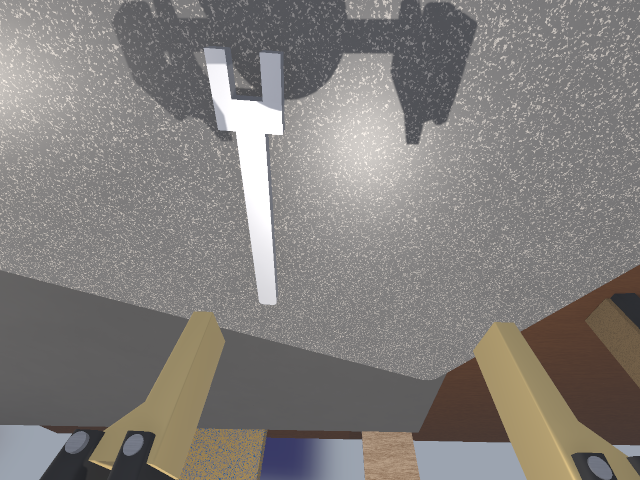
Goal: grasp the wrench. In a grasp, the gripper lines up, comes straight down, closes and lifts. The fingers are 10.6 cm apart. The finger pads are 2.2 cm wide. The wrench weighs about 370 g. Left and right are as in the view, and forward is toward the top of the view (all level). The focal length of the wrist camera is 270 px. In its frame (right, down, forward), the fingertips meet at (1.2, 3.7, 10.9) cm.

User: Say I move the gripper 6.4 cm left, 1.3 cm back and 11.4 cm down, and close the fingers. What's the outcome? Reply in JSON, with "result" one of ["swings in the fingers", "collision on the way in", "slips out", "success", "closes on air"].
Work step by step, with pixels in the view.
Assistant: Open fingertips: (189, 201) and (327, 205)
Their height above the table: 0.5 cm
Way in: clear.
The fingers overlap it by 0.5 cm from their tips.
Width at the pads: 1.8 cm
Once gripped, the pads press on it head-on.
Weight: about 370 g
Center of mass: (259, 205), 0.2 cm horizontally from the middle of where it's gripped
The pads can hold that.
Answer: {"result": "success"}
